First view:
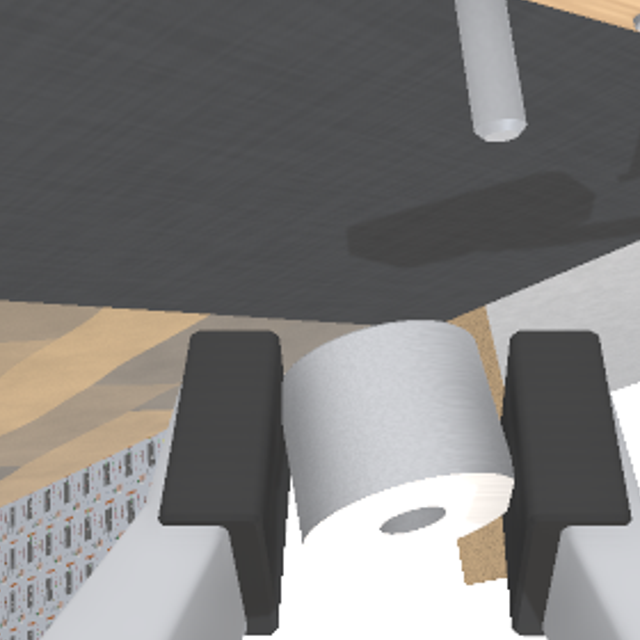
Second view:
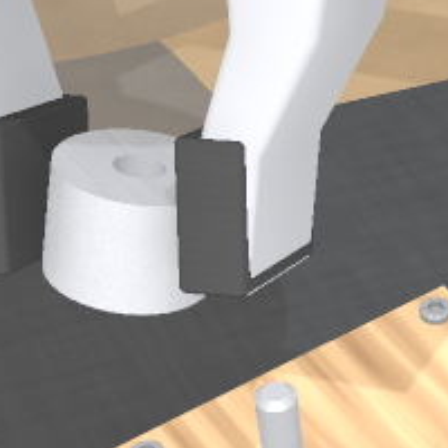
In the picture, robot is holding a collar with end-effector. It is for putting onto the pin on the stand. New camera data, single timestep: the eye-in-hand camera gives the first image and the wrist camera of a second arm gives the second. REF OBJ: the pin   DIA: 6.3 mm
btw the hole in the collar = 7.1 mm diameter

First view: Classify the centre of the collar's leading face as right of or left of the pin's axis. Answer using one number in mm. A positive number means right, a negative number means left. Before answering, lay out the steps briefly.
Leading end at (378, 370), pin at (501, 136)
Gap along the axis ≈ 24.2 mm
Pushed straight on, it lands at (358, 163)
Its miss has a component of 145.8 px left
Scale that way ≈ 8.27 px/mm
Offset = 145.8 / 8.27 = 17.6 mm
Answer: -17.6

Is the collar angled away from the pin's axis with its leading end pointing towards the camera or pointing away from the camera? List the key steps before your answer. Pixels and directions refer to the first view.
If it were straight, the collar would be seen about 84° from end-on
It's seen about 67° from end-on
Its rear end leans 84 - 67 = 17° towards the camera, so its leading end points away from the camera
Answer: away

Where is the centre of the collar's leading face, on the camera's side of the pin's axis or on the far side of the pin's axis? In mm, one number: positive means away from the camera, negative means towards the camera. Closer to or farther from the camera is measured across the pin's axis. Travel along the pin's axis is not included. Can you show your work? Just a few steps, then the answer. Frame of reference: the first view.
The first view: leading end at (378, 370), pin at (501, 136)
The second view: leading end at (127, 273), pin at (274, 391)
Let g be the gap along the axis, d the offset away from the first view's camera, and s the offset to the right in the first view
s ≈ -17.6 mm
In the first view it looks 23.9 mm out along the axis: 0.96 g + 0.29 d + 0.02 s = 23.9
In the second view it looks 18.7 mm out along the axis: 0.7 g - 0.67 d - 0.25 s = 18.7
Solving: g = 24.1 mm, d = 3.8 mm
Answer: 3.8

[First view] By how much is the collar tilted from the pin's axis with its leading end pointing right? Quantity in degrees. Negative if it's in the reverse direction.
-9

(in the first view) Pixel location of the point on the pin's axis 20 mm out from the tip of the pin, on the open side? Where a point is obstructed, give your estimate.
(528, 308)

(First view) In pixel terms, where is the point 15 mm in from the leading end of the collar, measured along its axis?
(410, 507)

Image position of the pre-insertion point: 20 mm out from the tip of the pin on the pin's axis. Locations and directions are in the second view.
(262, 292)

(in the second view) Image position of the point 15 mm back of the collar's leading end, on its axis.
(138, 175)

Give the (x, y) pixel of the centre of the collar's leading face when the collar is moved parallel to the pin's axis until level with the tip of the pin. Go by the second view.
(151, 395)
